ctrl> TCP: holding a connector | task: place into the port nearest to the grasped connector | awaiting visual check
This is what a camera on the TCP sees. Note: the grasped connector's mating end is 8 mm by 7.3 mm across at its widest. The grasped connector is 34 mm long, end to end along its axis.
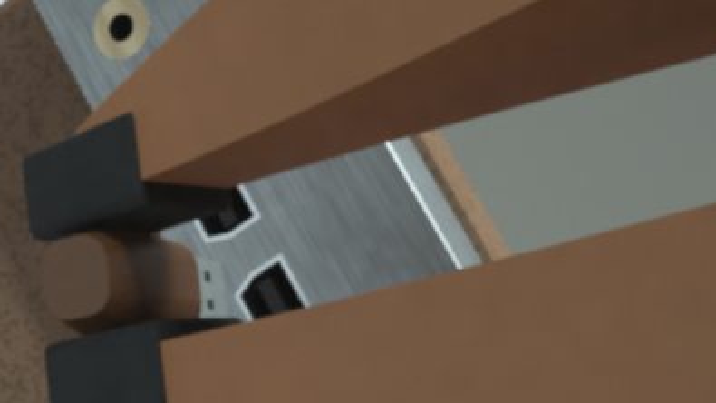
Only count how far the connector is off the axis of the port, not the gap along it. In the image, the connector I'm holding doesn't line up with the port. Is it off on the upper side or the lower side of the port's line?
lower

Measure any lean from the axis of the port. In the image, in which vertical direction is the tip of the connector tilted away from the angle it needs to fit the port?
Down

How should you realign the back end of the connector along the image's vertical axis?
Tilt it down

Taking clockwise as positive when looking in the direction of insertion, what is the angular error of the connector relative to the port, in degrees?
22°

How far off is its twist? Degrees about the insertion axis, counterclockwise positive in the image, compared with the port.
-22

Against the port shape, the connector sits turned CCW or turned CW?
CW
